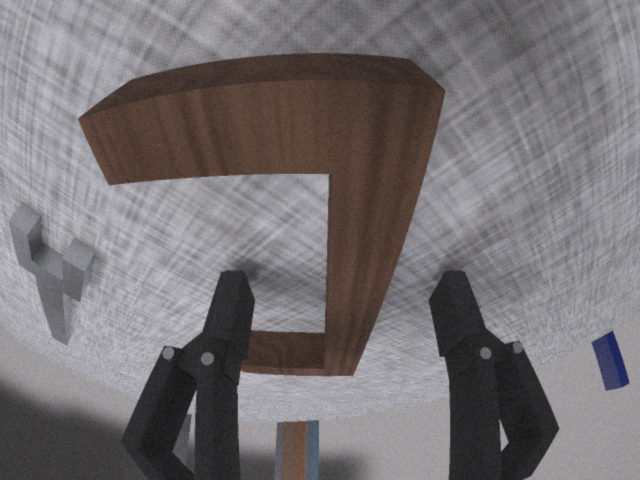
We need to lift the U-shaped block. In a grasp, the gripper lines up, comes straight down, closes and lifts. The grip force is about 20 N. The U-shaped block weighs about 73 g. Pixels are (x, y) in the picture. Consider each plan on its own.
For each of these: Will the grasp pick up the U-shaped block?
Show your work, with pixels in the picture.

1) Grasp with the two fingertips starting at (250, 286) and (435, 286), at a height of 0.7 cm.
Way in: clear.
The fingers overlap it by 1.7 cm from their tips.
Width at the pads: 1.8 cm
Once gripped, the pads press on it head-on.
Weight: about 73 g
Center of mass: (315, 295), 1.3 cm horizontally from the middle of where it's gripped
The pads can hold that.
Answer: Yes.

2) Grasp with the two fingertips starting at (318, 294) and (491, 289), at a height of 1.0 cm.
Way in: clear.
The fingers overlap it by 1.4 cm from their tips.
Width at the pads: 1.8 cm
Once gripped, the pads press on it head-on.
Weight: about 73 g
Center of mass: (315, 295), 1.4 cm horizontally from the middle of where it's gripped
The pads can hold that.
Answer: Yes.

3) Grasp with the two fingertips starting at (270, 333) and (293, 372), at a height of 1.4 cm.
Way in: clear.
The fingers overlap it by 1.0 cm from their tips.
Width at the pads: 1.9 cm
Once gripped, the pads press on it head-on.
Weight: about 73 g
Center of mass: (315, 295), 7.8 cm horizontally from the middle of where it's gripped
The pads can hold that.
Answer: Yes.
